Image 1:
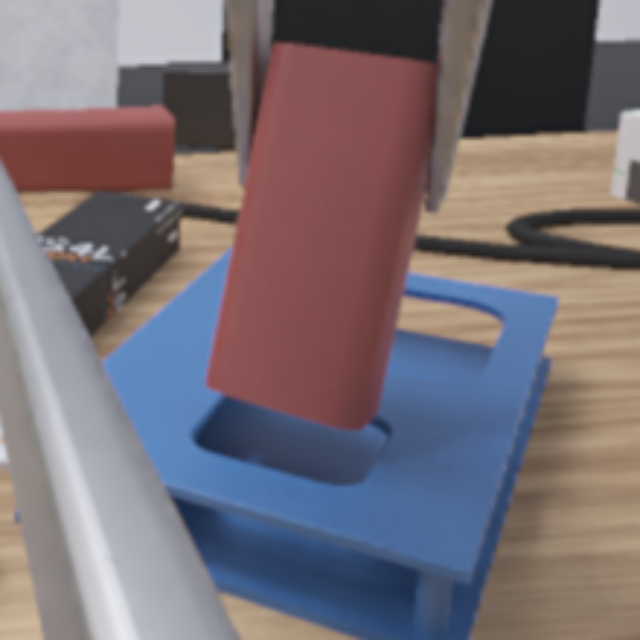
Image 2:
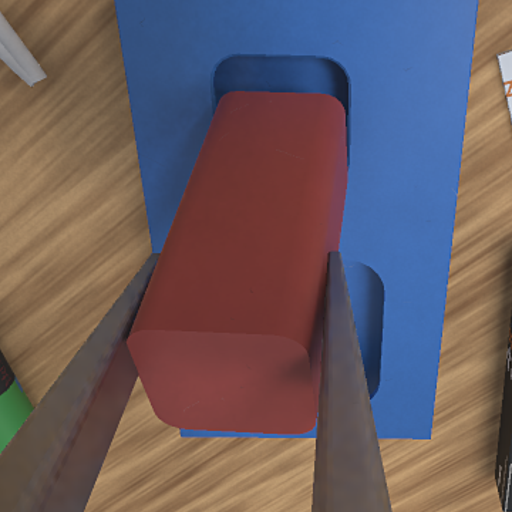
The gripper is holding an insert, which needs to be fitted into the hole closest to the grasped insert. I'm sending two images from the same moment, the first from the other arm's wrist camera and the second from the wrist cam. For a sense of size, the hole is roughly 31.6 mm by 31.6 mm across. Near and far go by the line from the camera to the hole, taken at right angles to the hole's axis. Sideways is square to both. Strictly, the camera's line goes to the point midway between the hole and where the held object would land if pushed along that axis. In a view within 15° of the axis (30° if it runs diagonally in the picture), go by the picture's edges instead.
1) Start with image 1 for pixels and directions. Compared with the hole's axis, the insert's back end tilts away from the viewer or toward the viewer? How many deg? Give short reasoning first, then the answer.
If it were straight, the insert would be seen about 65° from end-on
It's seen about 78° from end-on
Its back end leans 78 - 65 = 13° away from the viewer, so its tip points toward the viewer
Answer: Away, 13°
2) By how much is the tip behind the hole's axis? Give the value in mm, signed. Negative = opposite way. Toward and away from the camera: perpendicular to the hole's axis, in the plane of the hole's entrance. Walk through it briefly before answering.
Image 1: tip at [291, 397], hole at [290, 431]
Image 2: tip at [285, 146], hole at [282, 124]
Let g be the gap along the axis, d the offset away from image 1's camera, and s the offset to the right in image 1
s ≈ -0.3 mm
In image 1 it looks 6.6 mm out along the axis: 0.89 g + 0.45 d = 6.6
In image 2 it looks 4.8 mm out along the axis: 0.35 g + 0.82 d + 0.46 s = 4.8
Solving: g = 5.6 mm, d = 3.6 mm
Answer: 3.6
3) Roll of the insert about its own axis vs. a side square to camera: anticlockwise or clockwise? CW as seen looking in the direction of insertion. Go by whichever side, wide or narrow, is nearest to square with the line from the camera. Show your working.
Across its tip, its midline runs from [217, 376] to [370, 421]
Square to the camera, that would run from [215, 378] to [371, 418]
So it's rolled about 9° clockwise
Answer: Clockwise
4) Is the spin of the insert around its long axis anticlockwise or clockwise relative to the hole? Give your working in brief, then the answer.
Across its tip, its midline runs from [217, 376] to [370, 421]
Matched to the hole, that would run from [218, 375] to [370, 421]
So it's rolled about 2° anticlockwise
Answer: Anticlockwise
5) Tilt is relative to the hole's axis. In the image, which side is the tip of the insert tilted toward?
Left
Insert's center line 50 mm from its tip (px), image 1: [343, 150]
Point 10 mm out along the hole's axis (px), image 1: [293, 385]
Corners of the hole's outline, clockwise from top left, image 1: [235, 382], [395, 419], [357, 491], [183, 444]
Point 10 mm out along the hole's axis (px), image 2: [278, 139]
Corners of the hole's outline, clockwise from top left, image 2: [210, 55], [349, 59], [346, 185], [221, 183]
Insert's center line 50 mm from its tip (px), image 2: [246, 305]
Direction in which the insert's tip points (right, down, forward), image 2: [0.06, -0.72, 0.69]
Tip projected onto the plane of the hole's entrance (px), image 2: [287, 138]
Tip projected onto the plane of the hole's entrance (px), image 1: [289, 423]
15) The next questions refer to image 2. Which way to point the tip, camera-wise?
Away from the camera.
